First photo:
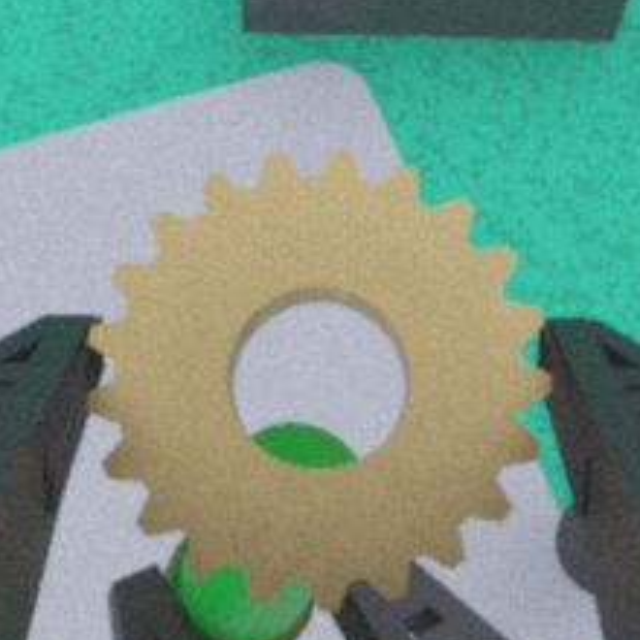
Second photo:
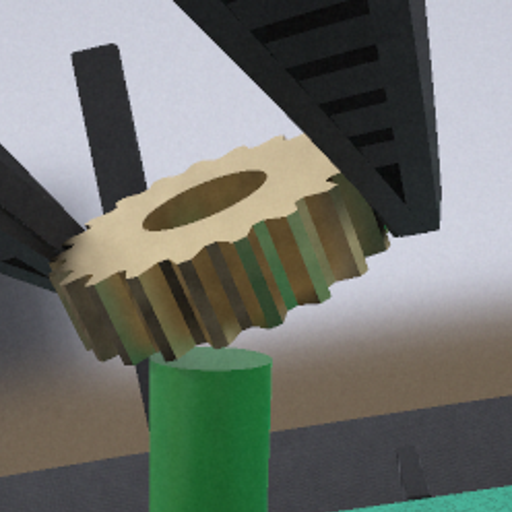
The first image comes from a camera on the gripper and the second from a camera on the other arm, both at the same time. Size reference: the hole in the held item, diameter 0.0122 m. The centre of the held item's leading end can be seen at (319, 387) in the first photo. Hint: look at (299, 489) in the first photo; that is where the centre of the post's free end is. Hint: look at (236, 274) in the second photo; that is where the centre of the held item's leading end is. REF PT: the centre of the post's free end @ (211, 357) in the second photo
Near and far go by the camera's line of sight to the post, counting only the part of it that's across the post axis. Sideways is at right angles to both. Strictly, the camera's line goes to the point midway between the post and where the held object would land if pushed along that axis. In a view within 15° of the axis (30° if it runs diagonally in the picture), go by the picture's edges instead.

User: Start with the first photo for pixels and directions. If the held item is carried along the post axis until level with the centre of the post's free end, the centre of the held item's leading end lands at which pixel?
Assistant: (296, 429)
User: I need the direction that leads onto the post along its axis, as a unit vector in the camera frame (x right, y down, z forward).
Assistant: [-0.26, 0.50, 0.83]
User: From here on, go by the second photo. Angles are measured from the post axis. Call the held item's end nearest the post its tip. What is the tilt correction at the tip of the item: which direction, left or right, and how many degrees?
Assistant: Left, 23°
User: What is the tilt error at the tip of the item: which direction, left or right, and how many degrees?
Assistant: Right, 23°
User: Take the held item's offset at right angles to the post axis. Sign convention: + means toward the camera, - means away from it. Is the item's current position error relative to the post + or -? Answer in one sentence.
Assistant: The error is -.
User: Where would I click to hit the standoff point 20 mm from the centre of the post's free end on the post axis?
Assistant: (215, 135)
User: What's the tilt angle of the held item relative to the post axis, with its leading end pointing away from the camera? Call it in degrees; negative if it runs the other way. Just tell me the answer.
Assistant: 14
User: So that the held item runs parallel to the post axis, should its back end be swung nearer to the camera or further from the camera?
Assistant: further
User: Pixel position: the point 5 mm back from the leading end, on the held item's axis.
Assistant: (216, 227)
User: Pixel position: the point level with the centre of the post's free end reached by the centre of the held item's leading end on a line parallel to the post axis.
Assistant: (234, 349)
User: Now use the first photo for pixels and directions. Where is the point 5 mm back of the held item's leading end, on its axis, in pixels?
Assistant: (318, 381)
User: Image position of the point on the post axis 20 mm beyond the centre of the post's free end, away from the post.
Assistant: (373, 365)
